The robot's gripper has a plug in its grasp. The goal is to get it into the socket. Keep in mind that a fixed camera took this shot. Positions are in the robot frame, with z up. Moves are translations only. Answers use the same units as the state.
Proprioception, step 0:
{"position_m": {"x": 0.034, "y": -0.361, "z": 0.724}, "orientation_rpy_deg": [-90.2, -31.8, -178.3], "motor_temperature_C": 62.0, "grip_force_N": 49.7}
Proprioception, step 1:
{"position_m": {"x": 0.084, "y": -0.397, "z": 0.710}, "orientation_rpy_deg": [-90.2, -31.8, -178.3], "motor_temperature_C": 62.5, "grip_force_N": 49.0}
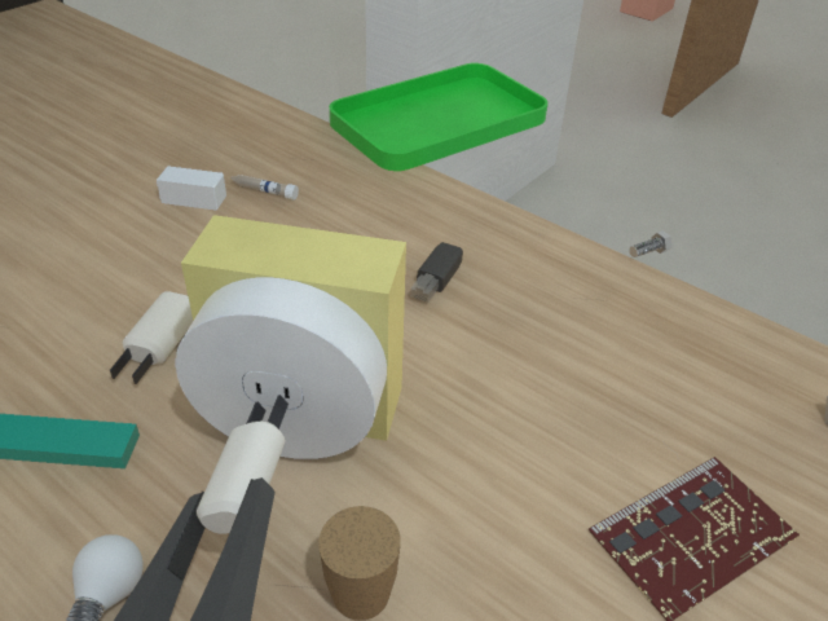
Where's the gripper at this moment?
{"x": 0.084, "y": -0.397, "z": 0.710}
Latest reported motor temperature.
62.5 C
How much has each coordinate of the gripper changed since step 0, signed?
{"x": 0.050, "y": -0.036, "z": -0.014}
